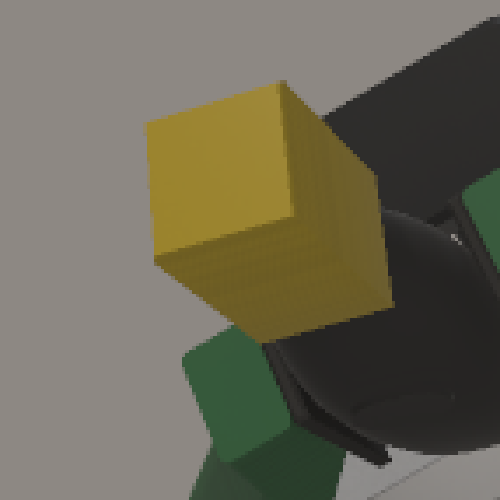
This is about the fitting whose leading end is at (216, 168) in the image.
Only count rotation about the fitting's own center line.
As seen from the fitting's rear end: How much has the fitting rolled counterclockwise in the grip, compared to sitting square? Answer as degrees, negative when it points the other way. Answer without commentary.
16
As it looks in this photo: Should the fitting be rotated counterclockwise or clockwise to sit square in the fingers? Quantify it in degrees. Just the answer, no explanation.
16° counterclockwise
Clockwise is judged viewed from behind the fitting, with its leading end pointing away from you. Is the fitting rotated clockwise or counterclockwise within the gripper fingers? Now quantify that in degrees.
16° counterclockwise
